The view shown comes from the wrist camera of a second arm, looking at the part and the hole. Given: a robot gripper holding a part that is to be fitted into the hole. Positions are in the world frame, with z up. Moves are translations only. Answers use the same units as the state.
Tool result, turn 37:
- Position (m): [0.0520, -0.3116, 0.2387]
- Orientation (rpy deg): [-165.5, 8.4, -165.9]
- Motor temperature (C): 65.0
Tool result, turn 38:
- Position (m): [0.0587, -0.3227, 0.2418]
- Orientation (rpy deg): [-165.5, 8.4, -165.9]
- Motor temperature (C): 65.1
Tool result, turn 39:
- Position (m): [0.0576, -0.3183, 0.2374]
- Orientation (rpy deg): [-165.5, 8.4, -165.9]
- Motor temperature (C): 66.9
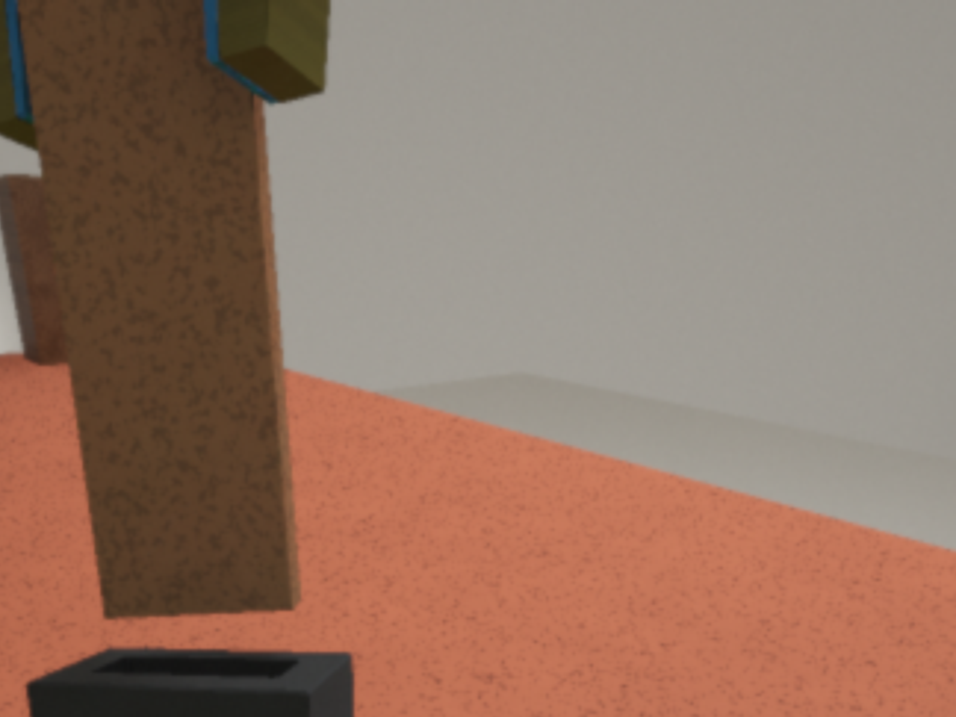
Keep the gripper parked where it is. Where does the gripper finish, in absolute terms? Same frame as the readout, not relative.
[0.0576, -0.3183, 0.2374]
